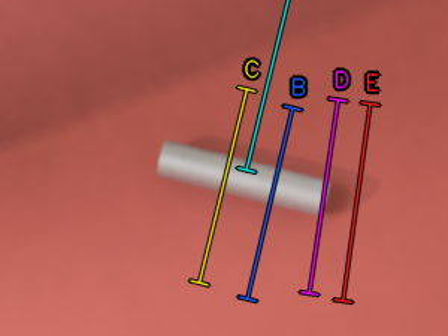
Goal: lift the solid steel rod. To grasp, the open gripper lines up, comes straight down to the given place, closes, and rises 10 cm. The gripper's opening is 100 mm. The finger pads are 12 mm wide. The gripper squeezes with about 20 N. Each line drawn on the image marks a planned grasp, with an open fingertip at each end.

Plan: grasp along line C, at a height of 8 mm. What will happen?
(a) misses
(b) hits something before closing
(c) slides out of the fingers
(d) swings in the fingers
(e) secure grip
e
